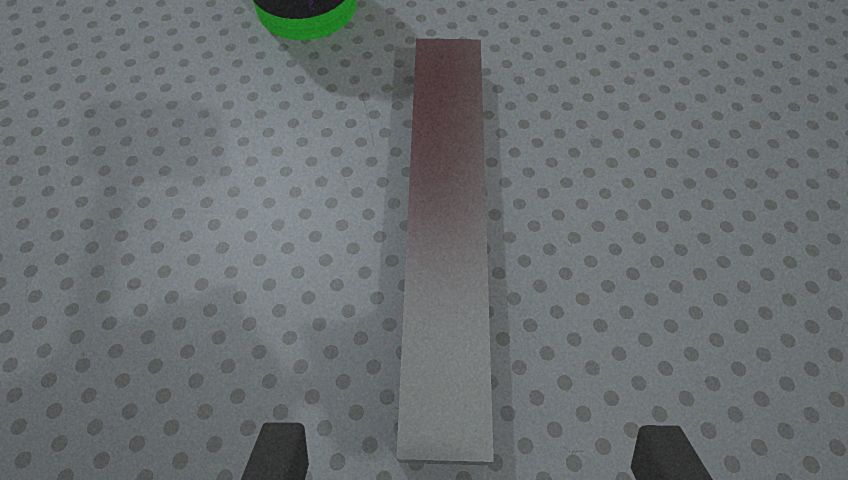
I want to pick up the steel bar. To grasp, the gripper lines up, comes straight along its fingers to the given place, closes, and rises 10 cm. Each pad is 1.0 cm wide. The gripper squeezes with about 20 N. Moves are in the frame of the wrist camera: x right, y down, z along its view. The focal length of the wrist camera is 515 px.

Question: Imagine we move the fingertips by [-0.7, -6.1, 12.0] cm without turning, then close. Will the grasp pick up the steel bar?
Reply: Yes

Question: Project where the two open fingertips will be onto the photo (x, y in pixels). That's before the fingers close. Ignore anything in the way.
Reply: [351, 205] and [509, 206]

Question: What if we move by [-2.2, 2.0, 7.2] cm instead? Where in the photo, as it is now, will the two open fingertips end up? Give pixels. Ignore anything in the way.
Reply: [291, 422] and [491, 423]

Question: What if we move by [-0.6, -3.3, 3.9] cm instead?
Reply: [317, 280] and [560, 282]

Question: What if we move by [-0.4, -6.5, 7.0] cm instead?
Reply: [339, 183] and [541, 184]

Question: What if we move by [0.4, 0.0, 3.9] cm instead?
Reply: [349, 392] and [592, 394]
